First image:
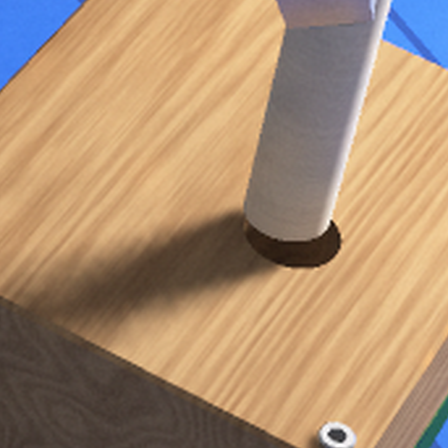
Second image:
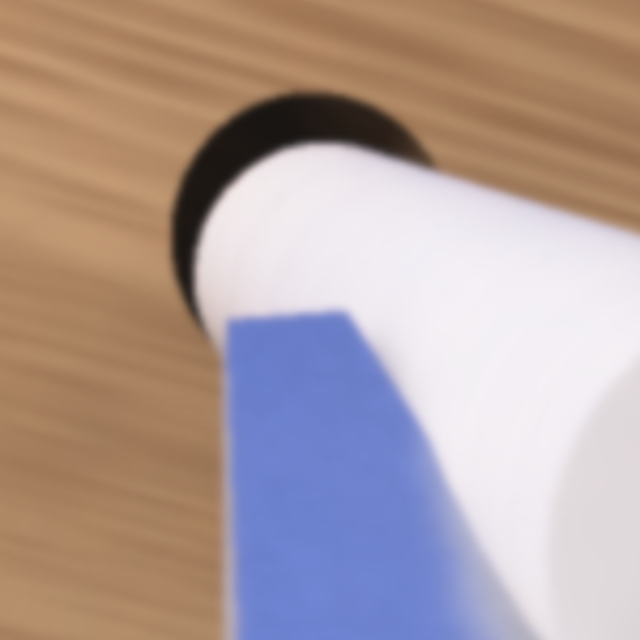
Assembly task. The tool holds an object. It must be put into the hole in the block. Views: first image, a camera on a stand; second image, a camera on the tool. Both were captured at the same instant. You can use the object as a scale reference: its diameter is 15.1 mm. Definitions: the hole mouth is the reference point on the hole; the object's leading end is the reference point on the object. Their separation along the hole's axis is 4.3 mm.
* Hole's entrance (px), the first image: (292, 233)
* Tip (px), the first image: (286, 211)
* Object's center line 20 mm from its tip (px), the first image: (310, 120)
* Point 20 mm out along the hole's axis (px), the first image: (319, 146)
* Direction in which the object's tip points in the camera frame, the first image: [-0.09, 0.66, 0.75]
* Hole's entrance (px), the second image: (313, 237)
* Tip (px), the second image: (327, 277)
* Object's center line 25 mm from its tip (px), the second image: (419, 332)
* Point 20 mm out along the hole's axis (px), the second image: (392, 259)
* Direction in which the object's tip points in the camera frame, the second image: [-0.06, 0.09, 0.99]
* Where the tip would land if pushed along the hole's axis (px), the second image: (311, 272)
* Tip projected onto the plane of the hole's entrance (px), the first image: (281, 229)
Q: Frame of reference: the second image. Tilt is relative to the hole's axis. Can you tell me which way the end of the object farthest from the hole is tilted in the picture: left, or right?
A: Left
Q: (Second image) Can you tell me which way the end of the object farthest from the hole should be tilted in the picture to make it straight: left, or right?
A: Right
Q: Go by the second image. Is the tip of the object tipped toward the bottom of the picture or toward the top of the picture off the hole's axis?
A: Up
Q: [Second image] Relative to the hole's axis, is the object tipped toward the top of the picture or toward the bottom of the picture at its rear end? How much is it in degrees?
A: 2 degrees down
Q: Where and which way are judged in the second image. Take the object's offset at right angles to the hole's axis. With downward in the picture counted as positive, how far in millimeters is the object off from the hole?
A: +2 mm
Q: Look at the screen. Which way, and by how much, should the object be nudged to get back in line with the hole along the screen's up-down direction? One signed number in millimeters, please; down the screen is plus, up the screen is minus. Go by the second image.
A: -2 mm
